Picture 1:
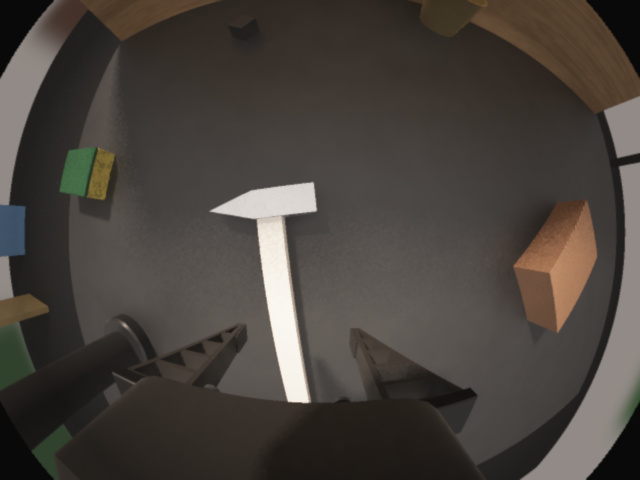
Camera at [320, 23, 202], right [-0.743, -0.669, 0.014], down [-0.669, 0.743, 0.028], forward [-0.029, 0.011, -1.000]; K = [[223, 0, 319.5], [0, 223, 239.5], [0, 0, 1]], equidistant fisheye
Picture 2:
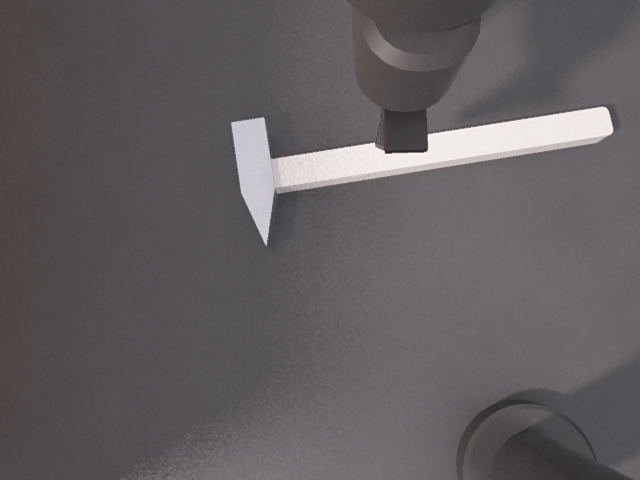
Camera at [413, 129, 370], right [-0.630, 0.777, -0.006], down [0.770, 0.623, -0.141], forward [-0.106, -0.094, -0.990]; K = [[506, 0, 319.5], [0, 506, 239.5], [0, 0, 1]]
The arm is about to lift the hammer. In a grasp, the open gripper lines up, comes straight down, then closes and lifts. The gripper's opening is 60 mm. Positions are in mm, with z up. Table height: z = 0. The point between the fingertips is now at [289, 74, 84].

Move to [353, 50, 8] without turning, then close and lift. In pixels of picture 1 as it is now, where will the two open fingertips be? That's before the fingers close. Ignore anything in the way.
[236, 231] and [301, 232]

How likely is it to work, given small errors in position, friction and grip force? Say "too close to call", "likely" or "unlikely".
likely
